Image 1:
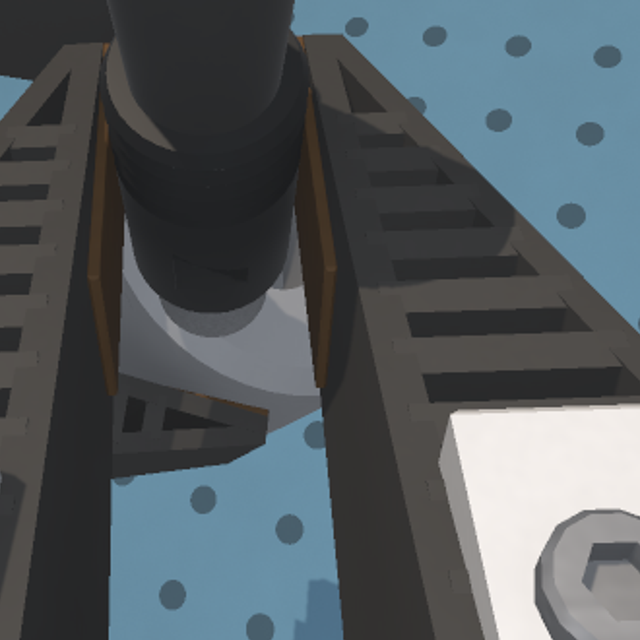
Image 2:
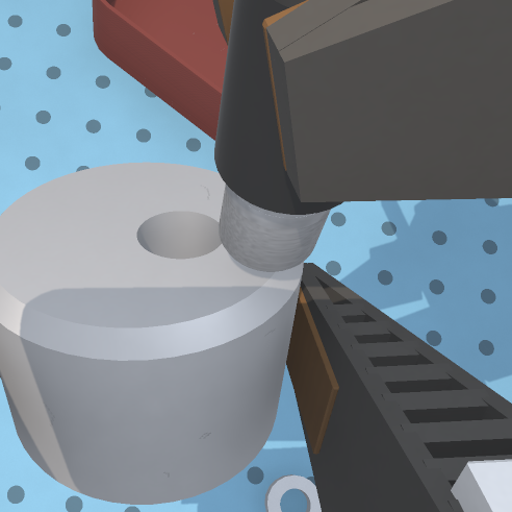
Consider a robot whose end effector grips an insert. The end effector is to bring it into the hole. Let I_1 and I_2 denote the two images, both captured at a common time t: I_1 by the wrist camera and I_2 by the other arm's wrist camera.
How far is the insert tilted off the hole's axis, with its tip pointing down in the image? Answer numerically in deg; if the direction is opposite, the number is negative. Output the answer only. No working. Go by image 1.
2
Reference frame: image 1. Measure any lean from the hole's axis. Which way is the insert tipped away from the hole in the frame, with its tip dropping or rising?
dropping
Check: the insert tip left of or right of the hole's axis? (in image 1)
Left
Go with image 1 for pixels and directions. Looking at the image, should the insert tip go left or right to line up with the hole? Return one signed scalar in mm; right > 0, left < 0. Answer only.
9
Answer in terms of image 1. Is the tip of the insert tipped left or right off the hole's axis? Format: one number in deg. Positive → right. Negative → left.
20
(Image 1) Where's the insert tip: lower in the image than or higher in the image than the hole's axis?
Lower
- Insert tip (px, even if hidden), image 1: [212, 286]
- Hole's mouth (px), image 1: [277, 240]
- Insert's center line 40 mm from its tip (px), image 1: [204, 78]
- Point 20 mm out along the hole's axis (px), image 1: [356, 168]
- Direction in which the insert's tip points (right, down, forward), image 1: [0.03, 0.47, 0.88]
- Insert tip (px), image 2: [266, 233]
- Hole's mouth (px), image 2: [180, 233]
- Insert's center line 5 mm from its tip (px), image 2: [274, 205]
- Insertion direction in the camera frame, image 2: [0.04, 0.76, 0.65]
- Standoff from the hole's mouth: 5 mm
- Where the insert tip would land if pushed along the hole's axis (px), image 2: [262, 265]
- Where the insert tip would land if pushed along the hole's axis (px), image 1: [198, 299]
